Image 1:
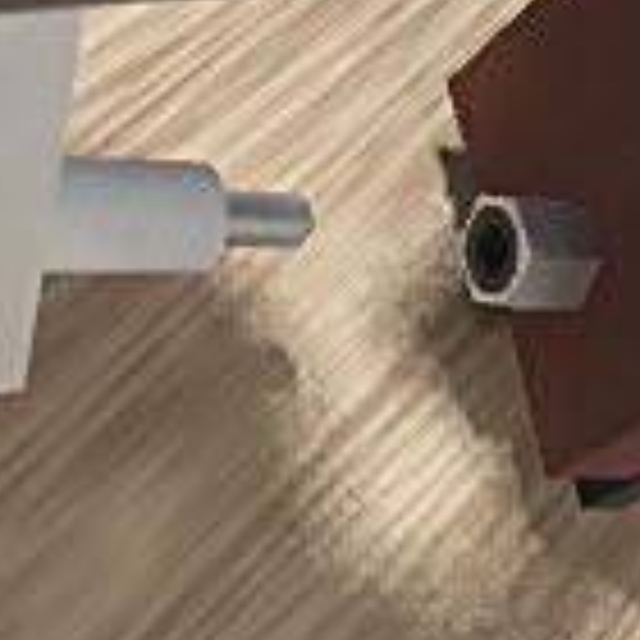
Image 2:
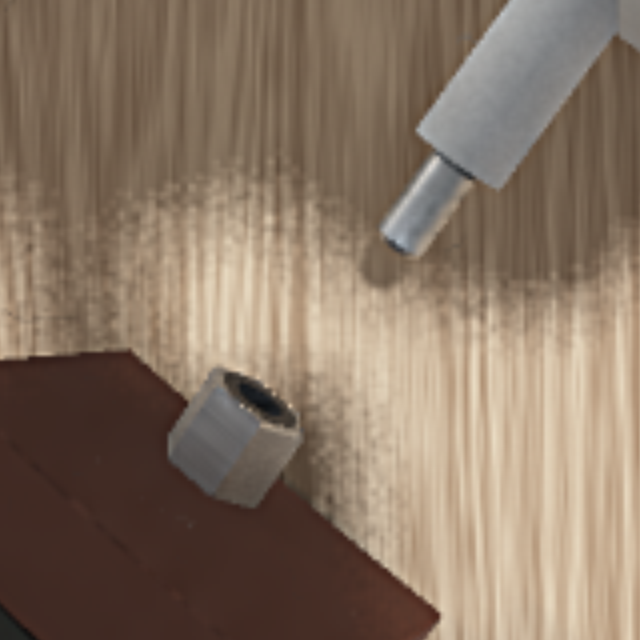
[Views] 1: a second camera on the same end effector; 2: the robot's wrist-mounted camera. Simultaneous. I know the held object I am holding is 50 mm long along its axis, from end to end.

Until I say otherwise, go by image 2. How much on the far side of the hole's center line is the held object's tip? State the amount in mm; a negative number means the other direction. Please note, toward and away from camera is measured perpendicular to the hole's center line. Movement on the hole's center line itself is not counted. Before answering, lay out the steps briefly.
Image 2: tip at (395, 247), hole at (260, 400)
Image 1: tip at (303, 221), hole at (491, 250)
Let g be the gap along the axis, d the offset away from image 2's camera, and s the offset to the right in image 2
s ≈ 2.4 mm
In image 2 it looks 20.5 mm out along the axis: 0.95 g + 0.3 d = 20.5
In image 1 it looks -2.0 mm across the axis (down is positive): 0.67 d - 0.74 s = -2.0
Solving: g = 21.7 mm, d = -0.3 mm
Answer: -0.3
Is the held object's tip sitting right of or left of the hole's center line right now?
Right
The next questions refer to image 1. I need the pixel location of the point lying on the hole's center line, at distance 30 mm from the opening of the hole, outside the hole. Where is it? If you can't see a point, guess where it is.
(232, 239)
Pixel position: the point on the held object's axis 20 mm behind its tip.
(113, 214)
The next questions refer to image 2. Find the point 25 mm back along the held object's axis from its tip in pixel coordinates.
(540, 46)
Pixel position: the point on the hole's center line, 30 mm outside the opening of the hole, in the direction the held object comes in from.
(424, 166)
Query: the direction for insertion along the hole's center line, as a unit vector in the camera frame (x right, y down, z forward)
[-0.59, 0.80, 0.09]
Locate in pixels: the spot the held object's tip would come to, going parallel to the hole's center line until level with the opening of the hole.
(277, 414)
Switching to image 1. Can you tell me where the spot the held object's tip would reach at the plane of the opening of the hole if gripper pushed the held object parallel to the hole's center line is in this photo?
(484, 230)
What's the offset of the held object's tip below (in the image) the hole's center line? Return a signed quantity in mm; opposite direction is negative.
-2.0
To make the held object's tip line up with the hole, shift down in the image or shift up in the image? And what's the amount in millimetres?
Down, 2.0 mm
